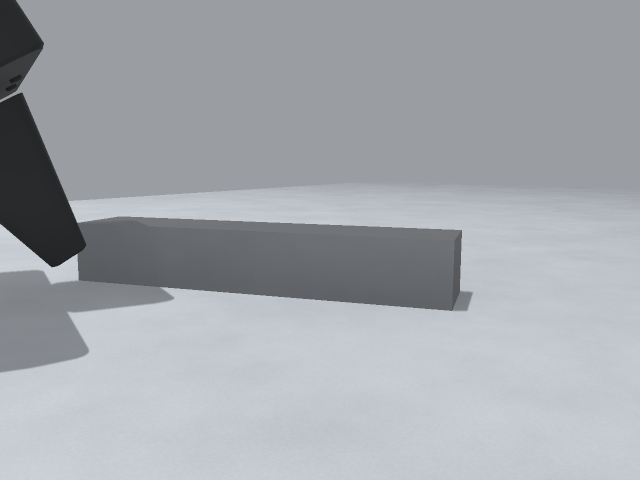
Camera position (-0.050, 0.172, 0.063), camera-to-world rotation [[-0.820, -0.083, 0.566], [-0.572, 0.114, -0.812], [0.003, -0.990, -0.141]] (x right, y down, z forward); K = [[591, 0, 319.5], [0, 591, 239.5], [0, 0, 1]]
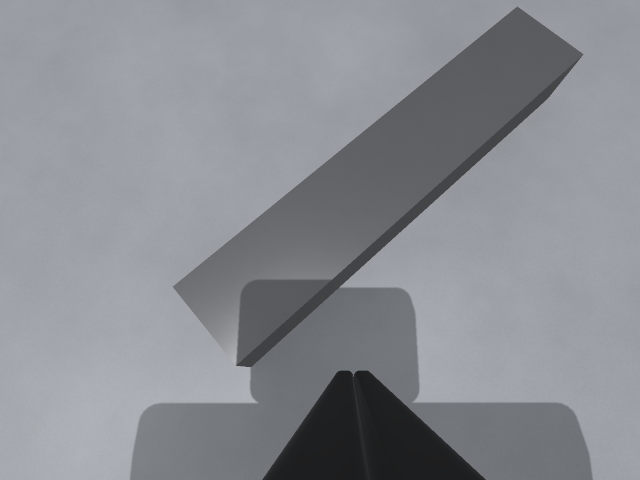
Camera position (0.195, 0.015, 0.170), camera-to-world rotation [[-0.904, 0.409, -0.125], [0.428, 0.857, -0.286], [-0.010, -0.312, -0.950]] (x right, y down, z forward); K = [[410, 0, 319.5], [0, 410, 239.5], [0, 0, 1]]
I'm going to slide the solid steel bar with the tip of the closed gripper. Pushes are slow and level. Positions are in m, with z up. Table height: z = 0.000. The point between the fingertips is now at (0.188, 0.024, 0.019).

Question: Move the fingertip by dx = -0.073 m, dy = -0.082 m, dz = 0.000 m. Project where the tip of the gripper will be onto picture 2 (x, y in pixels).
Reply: (419, 127)

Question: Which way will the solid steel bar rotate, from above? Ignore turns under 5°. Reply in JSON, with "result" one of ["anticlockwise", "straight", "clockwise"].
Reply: {"result": "straight"}

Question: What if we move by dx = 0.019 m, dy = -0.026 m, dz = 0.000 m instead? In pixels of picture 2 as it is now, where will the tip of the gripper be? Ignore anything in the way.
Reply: (272, 345)

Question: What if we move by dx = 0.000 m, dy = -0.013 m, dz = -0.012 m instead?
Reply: (335, 356)

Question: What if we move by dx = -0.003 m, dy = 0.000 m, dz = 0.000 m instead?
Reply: (361, 387)

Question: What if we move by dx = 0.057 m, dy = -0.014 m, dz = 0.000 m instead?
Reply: (185, 427)
